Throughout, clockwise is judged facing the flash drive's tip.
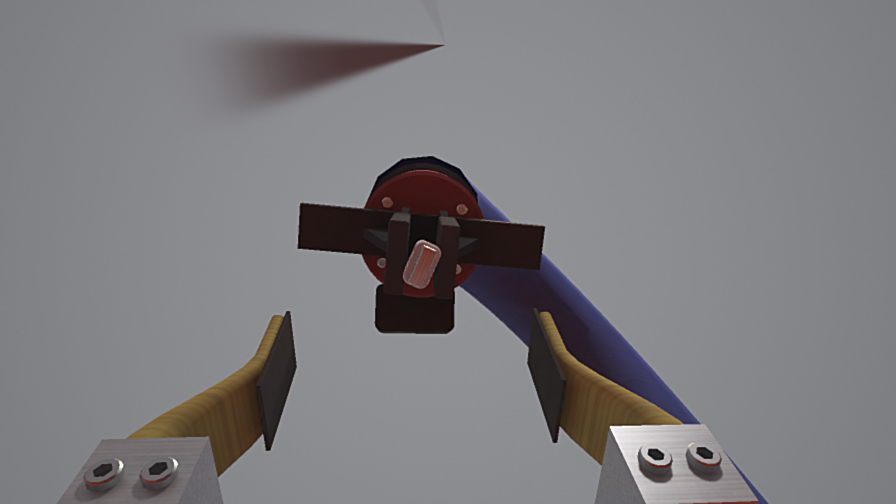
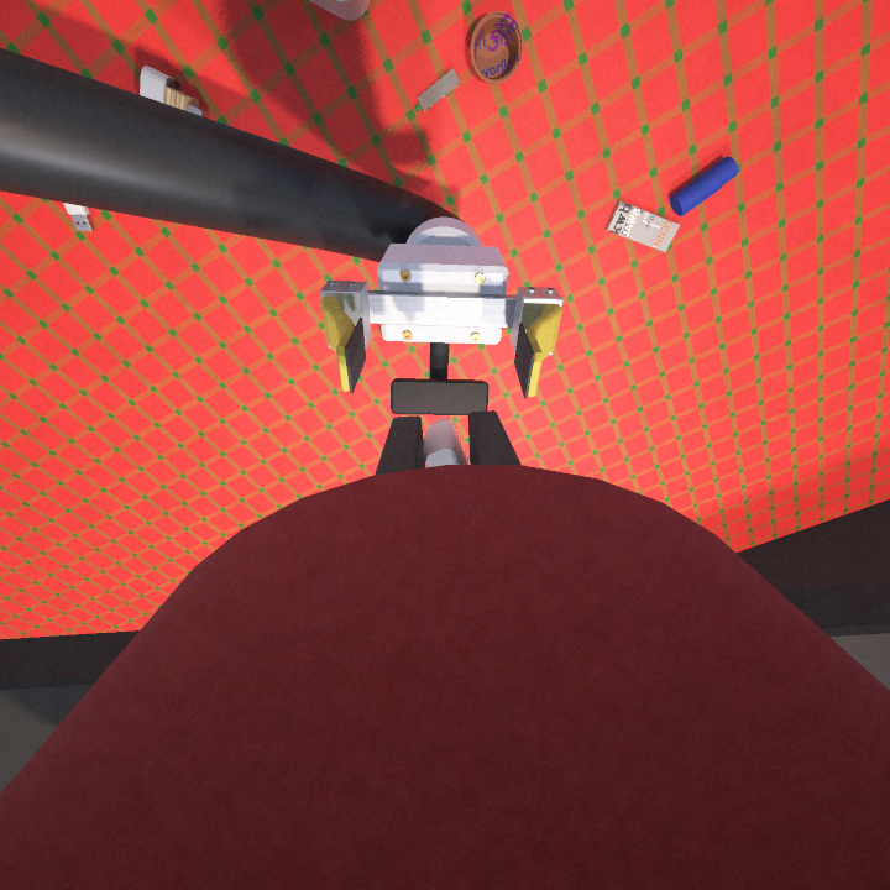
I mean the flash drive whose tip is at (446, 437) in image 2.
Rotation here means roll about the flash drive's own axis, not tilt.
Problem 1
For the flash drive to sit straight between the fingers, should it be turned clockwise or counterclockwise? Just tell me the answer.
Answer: counterclockwise

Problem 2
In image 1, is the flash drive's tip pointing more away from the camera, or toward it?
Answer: toward

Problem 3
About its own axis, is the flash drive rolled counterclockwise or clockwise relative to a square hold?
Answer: clockwise
